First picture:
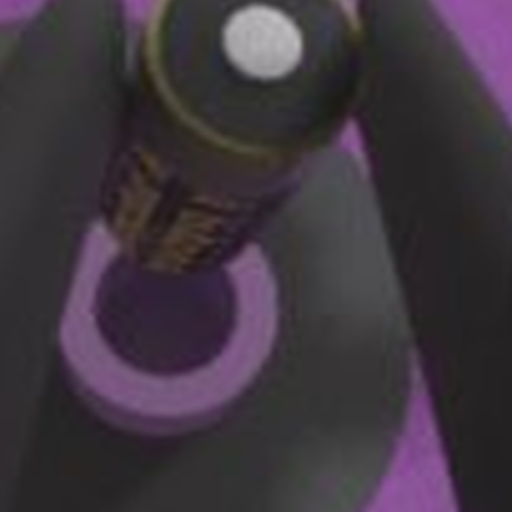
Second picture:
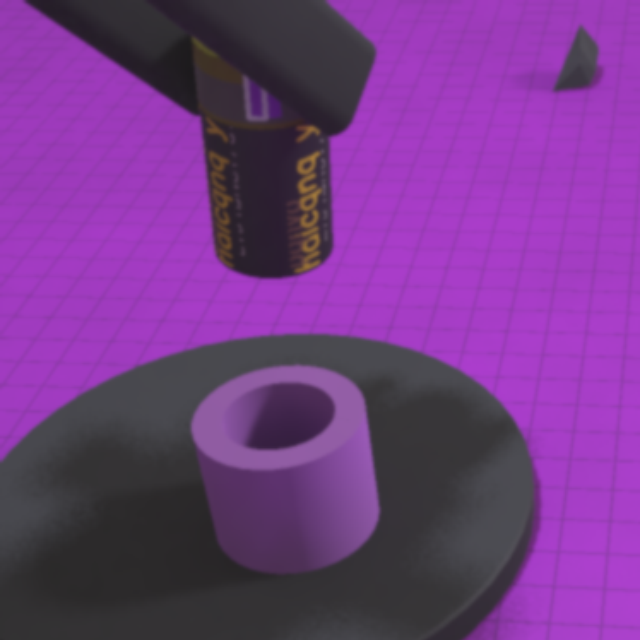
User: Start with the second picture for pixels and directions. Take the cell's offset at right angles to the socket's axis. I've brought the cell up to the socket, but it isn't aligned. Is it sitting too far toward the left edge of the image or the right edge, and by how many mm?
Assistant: The right edge, 6 mm
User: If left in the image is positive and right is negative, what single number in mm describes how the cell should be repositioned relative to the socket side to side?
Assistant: +6 mm
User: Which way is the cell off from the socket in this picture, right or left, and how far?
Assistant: Right, 6 mm
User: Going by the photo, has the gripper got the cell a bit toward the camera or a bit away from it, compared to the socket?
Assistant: A bit away from the camera, 5 mm.
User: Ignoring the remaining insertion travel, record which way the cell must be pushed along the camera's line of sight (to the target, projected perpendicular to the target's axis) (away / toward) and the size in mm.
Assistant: Toward, 5 mm
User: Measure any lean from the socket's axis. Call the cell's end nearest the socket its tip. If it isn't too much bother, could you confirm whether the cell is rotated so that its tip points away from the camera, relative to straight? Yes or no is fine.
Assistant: Yes
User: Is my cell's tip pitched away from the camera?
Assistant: Yes.
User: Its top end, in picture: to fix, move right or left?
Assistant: left
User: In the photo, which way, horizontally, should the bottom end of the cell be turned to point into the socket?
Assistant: Right
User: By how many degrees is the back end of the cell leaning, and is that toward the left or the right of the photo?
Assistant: 5°, toward the right.
